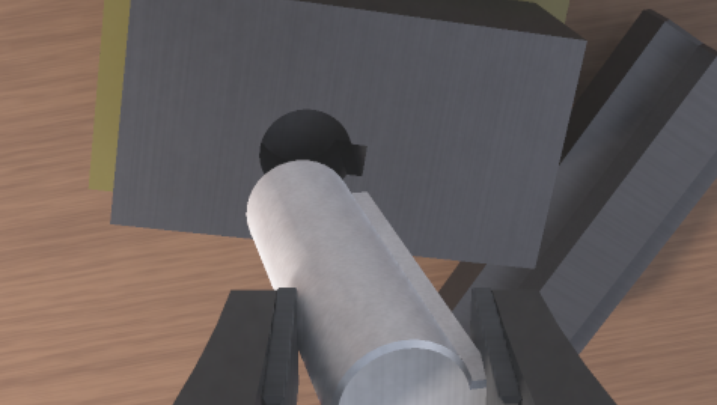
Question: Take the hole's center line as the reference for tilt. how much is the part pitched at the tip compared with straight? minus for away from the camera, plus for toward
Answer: +2.5°
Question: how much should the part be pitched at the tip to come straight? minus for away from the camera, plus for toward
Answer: -2.5°
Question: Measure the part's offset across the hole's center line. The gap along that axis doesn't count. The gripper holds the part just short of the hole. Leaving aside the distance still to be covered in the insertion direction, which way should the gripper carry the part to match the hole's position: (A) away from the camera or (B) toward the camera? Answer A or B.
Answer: A
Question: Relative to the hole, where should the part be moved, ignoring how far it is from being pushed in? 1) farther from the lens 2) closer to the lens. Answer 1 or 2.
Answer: 1
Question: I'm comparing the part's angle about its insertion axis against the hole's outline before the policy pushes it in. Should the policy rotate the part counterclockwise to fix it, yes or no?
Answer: No.
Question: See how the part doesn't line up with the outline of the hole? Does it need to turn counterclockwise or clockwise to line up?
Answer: clockwise
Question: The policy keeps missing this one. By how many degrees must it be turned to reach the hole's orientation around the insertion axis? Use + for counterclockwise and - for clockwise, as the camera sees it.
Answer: -8.9°
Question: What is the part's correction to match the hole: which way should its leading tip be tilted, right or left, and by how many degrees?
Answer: Right, 7.2 degrees
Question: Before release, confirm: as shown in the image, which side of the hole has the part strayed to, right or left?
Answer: Left
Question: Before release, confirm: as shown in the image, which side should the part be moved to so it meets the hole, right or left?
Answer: Right
